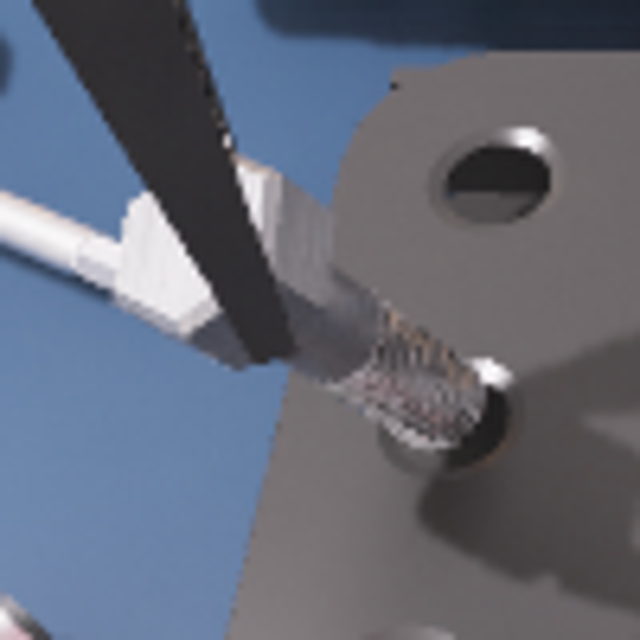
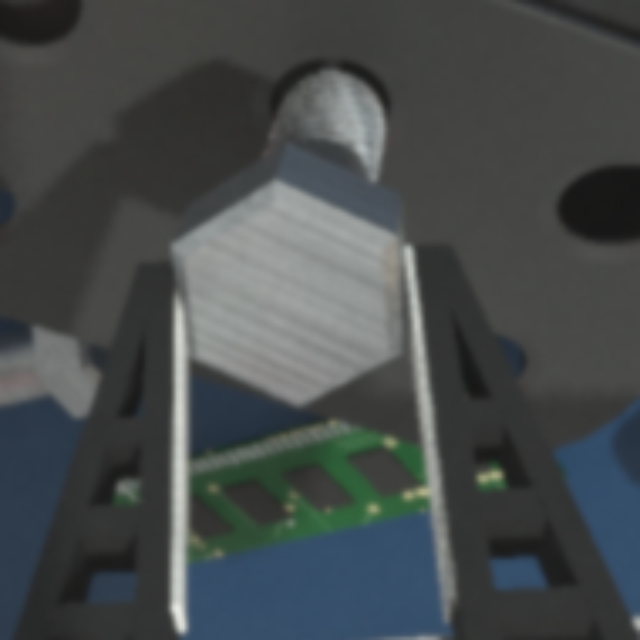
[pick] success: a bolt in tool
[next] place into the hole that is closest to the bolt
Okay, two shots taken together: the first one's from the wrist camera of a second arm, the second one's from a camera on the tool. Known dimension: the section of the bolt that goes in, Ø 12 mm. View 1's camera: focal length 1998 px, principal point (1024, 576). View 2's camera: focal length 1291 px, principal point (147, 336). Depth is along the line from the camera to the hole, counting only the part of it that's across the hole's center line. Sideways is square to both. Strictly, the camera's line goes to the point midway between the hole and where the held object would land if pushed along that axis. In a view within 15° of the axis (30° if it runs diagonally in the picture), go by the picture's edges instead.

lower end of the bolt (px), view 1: (444, 406)
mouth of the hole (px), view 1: (451, 418)
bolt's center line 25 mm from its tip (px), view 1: (307, 313)
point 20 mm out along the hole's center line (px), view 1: (404, 315)
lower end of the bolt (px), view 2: (331, 121)
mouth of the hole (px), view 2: (329, 110)
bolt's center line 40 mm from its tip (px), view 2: (289, 288)
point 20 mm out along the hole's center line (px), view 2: (317, 239)
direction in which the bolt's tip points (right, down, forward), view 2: [0.21, -0.50, 0.84]
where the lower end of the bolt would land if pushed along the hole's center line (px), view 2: (332, 109)
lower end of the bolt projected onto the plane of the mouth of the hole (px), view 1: (448, 416)
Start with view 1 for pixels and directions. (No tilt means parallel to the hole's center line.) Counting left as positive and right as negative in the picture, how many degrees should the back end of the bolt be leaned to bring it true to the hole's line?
-21°
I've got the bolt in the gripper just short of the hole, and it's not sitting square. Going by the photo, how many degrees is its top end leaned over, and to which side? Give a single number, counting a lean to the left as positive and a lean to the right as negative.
21°
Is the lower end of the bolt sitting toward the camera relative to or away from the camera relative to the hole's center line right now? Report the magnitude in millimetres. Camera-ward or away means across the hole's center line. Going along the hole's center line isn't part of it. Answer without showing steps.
away, 0.4 mm
